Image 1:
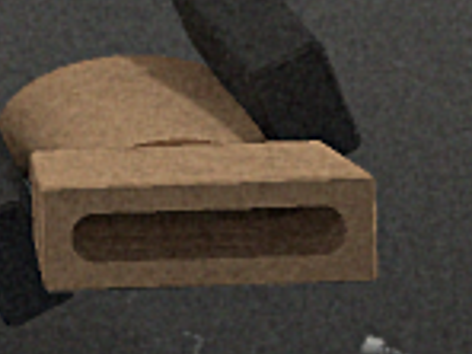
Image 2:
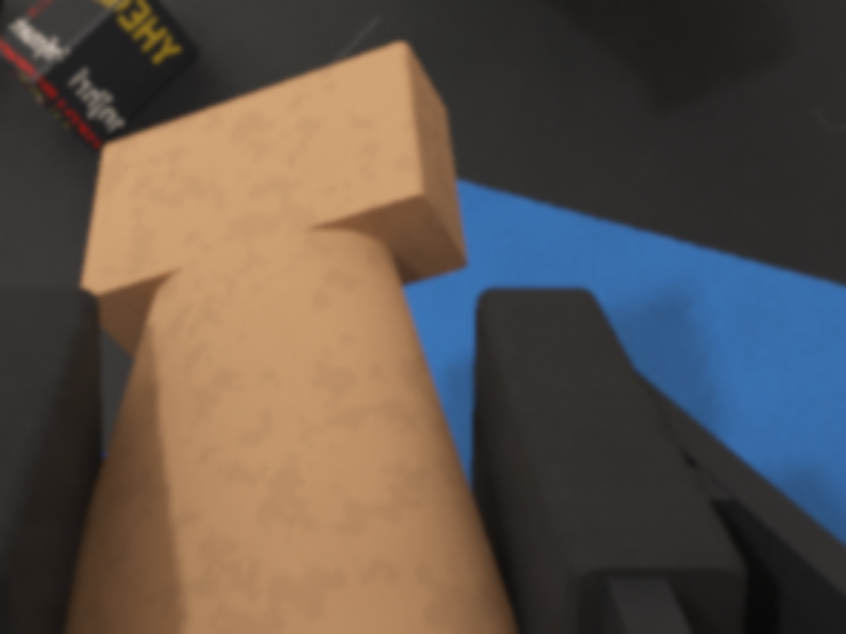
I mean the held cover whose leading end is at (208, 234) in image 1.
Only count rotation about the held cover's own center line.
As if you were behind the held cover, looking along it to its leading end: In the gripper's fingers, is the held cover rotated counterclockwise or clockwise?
Counterclockwise
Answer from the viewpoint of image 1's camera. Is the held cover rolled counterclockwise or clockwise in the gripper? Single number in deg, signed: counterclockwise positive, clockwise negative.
-26
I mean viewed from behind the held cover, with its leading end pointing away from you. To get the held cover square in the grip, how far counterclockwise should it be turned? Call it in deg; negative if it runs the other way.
-26
